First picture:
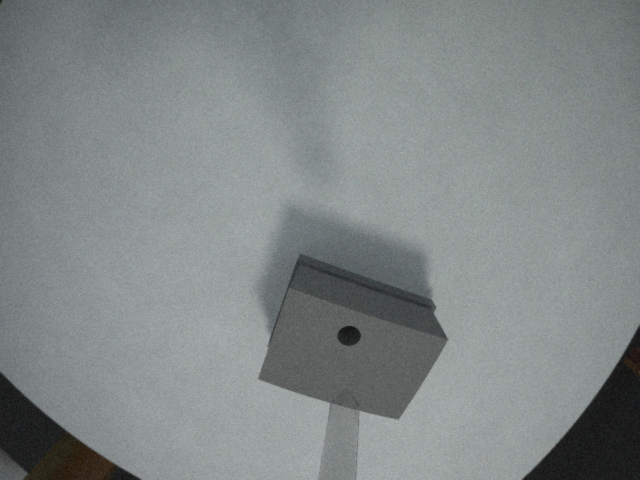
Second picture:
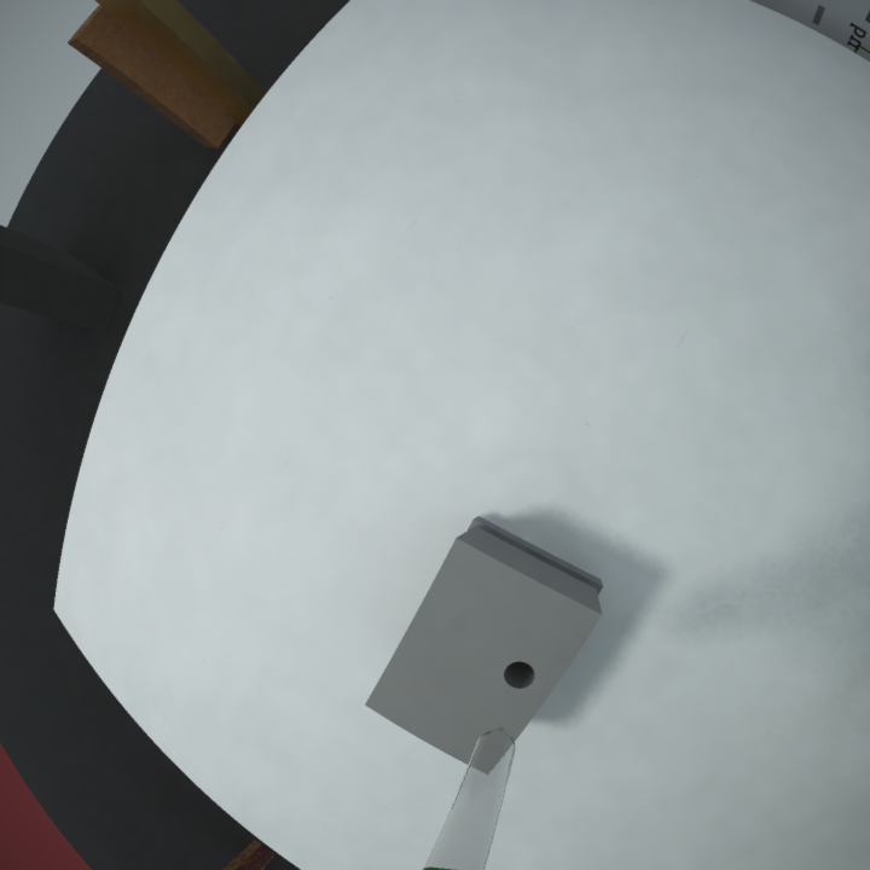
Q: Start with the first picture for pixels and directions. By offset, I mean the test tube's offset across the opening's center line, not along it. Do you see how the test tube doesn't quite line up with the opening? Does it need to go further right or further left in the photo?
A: It needs to go further right.
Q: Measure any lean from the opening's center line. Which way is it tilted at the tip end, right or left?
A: right
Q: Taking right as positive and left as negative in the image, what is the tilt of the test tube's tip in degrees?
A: 3°
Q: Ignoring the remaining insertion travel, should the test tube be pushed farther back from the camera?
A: No.
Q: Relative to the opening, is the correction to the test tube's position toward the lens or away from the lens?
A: Toward the lens
